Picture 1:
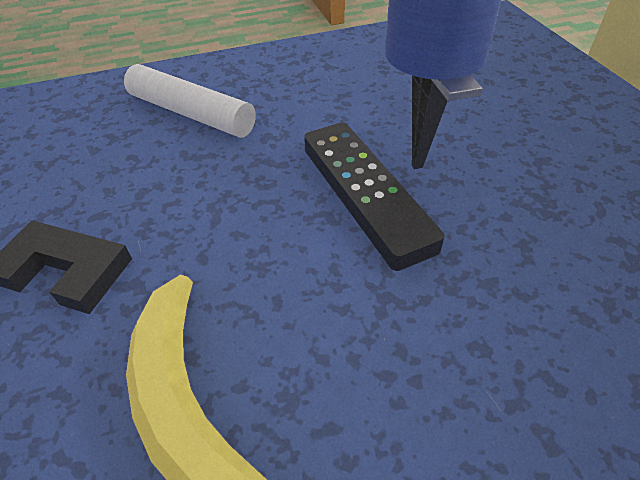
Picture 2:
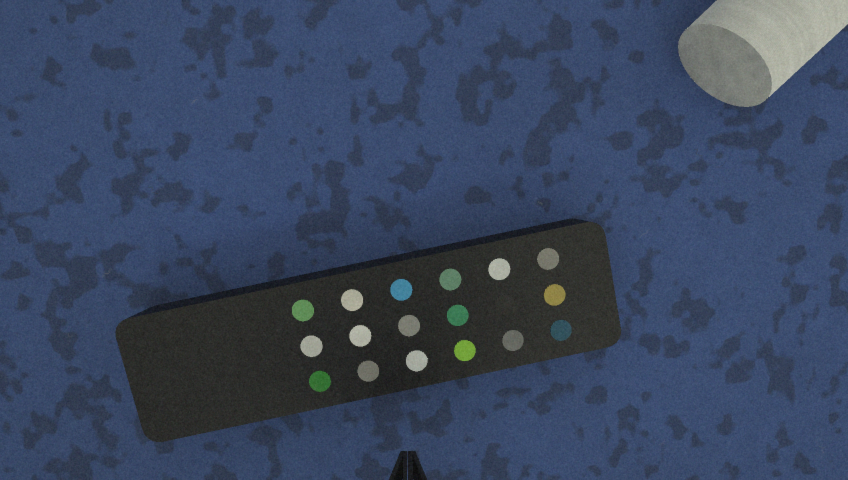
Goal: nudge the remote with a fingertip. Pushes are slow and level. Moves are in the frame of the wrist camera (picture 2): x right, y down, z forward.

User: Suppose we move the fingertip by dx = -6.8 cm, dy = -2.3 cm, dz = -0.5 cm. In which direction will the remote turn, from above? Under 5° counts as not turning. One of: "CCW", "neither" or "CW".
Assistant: CW

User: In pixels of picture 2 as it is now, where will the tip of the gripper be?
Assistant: [204, 400]
